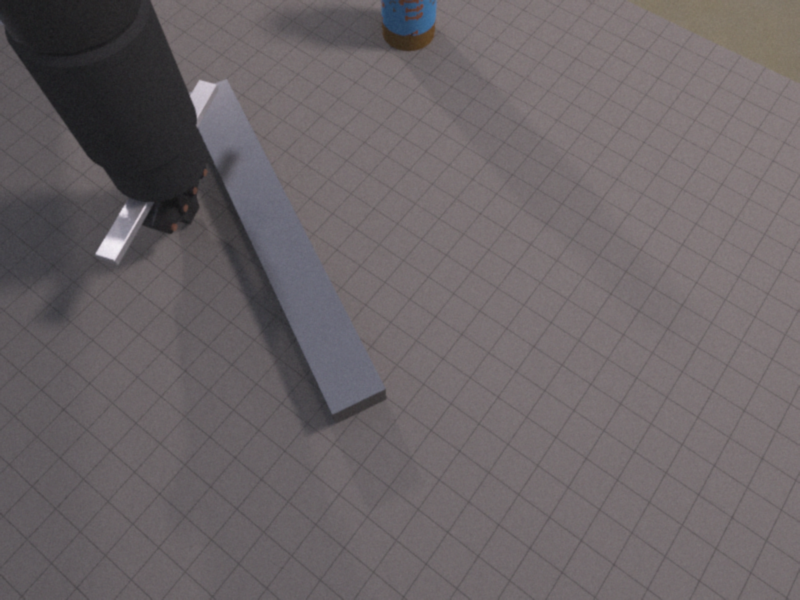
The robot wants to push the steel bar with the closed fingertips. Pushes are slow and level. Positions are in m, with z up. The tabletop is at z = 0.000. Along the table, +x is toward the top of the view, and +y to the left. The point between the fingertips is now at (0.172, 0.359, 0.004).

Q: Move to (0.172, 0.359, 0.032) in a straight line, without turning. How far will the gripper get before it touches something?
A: All the way
